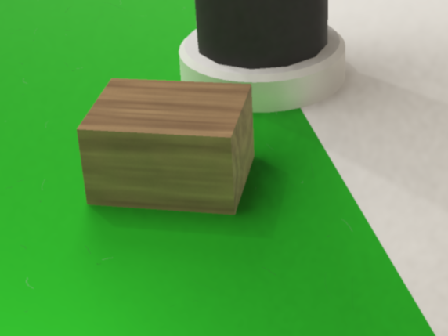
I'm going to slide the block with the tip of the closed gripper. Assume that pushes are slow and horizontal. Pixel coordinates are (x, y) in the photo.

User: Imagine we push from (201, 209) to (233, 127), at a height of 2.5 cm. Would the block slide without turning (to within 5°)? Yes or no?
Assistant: No
